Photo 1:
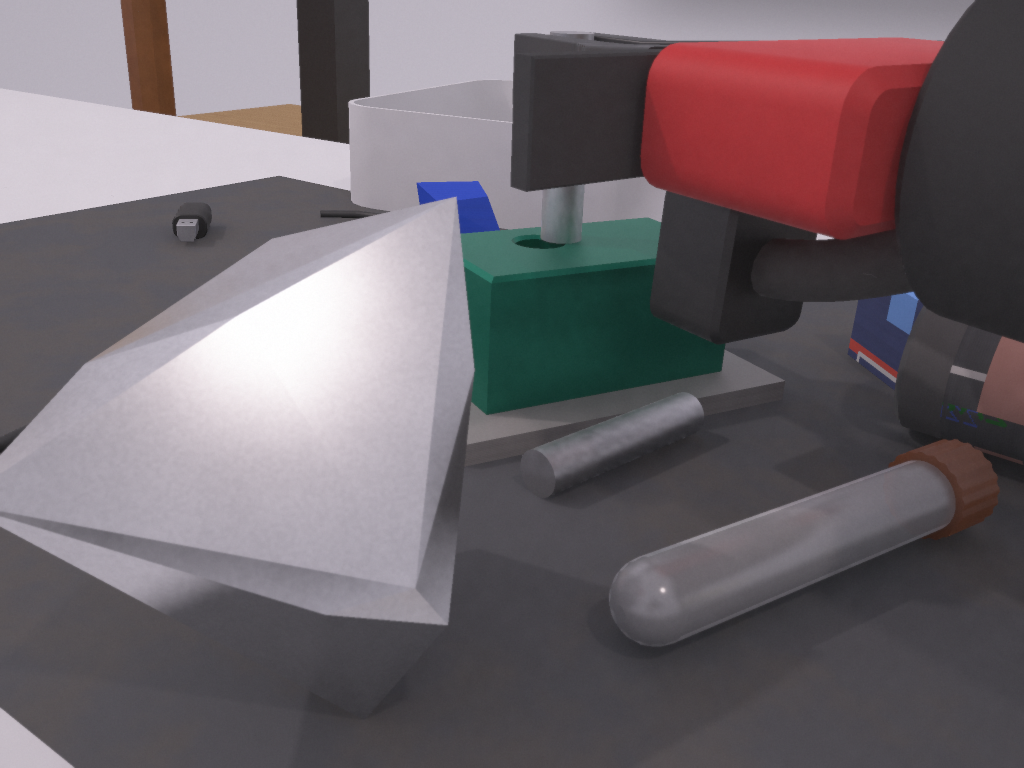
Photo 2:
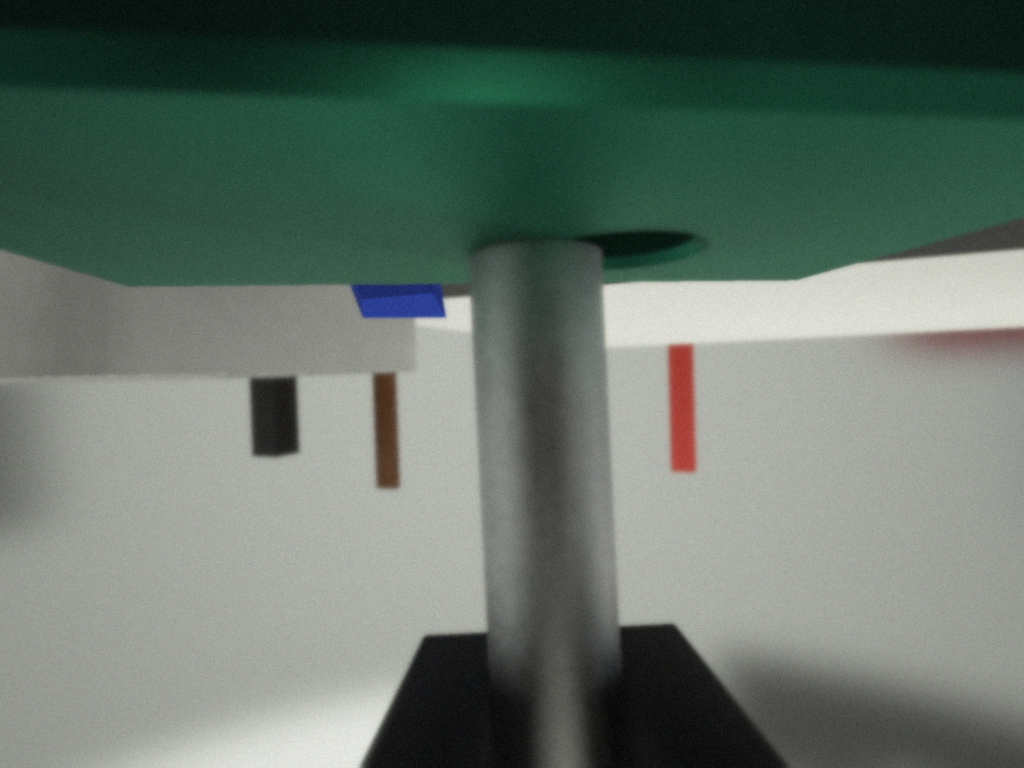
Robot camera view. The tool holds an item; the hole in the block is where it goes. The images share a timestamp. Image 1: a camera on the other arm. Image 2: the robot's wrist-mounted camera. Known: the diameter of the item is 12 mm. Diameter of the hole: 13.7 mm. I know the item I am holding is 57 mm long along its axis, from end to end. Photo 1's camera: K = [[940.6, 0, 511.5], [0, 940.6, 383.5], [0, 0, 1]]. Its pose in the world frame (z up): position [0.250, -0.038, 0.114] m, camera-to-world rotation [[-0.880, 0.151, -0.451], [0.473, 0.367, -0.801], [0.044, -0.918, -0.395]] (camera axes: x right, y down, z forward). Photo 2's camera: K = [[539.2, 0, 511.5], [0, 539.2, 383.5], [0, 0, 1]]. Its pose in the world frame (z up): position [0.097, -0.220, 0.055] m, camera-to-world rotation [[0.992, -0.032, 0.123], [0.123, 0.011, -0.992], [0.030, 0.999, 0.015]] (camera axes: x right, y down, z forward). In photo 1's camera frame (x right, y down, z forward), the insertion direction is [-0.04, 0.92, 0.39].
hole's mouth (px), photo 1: (538, 241)
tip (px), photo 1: (560, 238)
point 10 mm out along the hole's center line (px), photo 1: (540, 207)
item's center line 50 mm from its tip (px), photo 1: (570, 59)
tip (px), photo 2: (534, 257)
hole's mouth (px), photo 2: (618, 253)
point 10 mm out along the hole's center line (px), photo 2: (621, 361)
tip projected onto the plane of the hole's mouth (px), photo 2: (534, 254)
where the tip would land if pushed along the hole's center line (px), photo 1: (560, 239)
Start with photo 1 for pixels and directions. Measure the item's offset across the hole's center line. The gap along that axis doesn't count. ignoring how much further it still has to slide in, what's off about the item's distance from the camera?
it's too far
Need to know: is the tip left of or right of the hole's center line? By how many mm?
right, 6.4 mm
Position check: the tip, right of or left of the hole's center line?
right
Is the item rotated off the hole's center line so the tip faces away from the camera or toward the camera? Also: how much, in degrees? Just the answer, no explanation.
away, 0.9°
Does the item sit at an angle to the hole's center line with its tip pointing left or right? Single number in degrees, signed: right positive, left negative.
0.7
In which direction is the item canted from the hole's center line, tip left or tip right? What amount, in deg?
right, 0.7°
